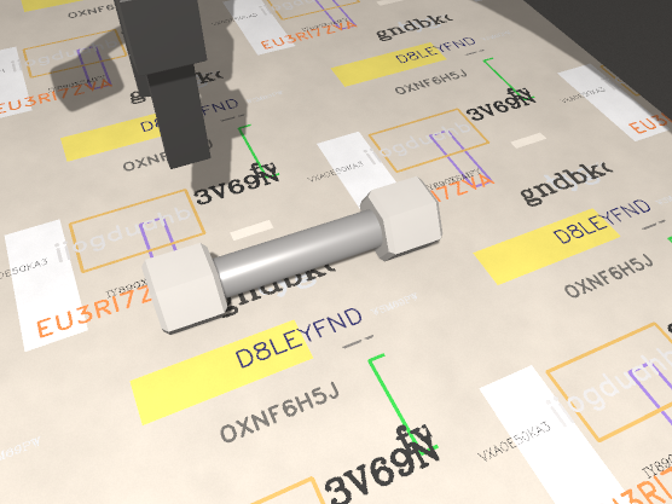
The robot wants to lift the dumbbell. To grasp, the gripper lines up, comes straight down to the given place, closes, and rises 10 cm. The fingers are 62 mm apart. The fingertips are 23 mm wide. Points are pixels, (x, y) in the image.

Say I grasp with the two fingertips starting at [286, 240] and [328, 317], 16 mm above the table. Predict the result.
It's held firmly, and lifts cleanly.
